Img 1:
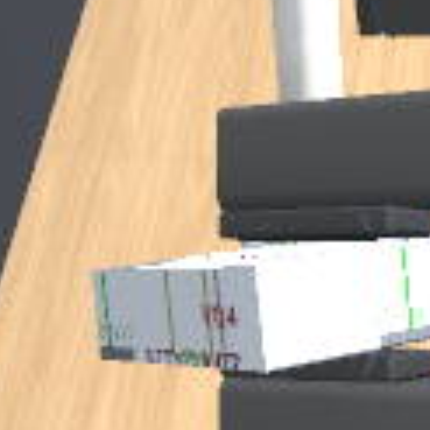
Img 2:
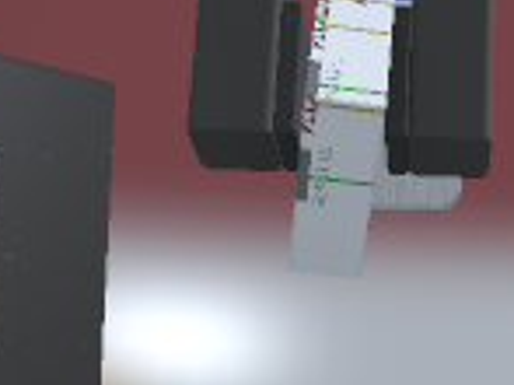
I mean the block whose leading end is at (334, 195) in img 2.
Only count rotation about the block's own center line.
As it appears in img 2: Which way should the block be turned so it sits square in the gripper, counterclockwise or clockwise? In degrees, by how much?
7 degrees counterclockwise
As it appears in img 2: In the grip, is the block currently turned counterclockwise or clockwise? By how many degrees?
7 degrees clockwise
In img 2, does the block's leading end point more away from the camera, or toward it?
toward
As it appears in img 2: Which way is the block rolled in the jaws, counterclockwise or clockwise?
clockwise
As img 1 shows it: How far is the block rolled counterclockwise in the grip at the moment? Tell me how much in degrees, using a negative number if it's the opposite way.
7
